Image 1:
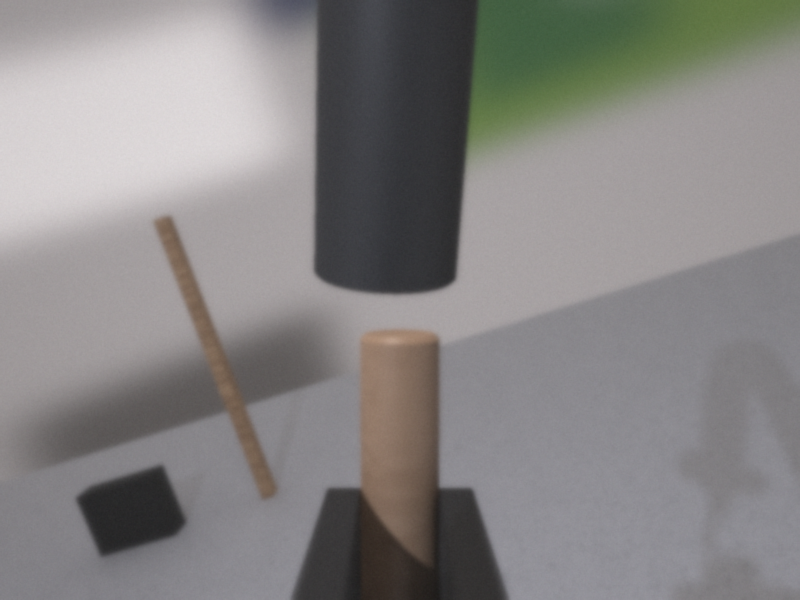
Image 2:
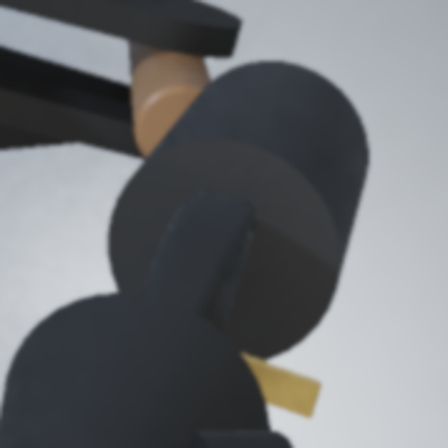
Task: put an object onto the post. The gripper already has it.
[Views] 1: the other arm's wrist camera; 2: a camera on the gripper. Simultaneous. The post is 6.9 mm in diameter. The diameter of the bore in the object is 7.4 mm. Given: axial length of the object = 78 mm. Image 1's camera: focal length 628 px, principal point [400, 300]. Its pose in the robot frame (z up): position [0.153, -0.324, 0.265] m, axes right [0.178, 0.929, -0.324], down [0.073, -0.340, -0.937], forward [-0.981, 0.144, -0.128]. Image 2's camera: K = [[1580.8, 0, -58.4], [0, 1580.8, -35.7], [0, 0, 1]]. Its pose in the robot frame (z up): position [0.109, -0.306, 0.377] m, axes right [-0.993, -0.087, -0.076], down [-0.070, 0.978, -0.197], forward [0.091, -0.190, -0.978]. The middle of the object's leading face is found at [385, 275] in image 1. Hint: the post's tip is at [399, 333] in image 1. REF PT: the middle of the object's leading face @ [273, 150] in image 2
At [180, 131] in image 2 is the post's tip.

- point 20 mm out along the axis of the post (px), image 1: [399, 93]
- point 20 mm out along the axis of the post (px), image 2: [195, 206]
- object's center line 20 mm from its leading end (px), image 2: [233, 229]
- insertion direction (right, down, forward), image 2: [0.10, -0.14, 0.99]
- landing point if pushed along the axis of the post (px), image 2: [267, 135]
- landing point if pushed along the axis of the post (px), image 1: [385, 324]
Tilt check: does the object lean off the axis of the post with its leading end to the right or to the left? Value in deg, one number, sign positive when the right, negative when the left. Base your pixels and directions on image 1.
-3
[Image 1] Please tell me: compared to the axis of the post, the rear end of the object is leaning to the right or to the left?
right
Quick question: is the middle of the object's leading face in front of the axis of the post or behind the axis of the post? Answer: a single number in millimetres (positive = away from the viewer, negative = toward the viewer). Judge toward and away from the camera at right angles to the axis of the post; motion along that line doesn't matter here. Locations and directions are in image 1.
+6.3
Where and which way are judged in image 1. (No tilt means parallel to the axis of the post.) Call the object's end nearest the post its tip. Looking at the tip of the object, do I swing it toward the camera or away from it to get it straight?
Toward
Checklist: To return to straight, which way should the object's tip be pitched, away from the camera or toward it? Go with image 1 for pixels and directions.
The tip should be pitched 13° toward the camera.
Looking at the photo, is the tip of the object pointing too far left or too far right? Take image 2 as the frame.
It's pointing too far right.
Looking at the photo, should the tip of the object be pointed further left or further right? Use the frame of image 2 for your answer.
It should be pointed further left.
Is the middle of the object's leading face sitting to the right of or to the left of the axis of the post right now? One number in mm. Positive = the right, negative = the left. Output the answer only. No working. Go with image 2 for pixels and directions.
+6.5
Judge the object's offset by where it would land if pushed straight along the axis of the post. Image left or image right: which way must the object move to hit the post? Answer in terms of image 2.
Image left
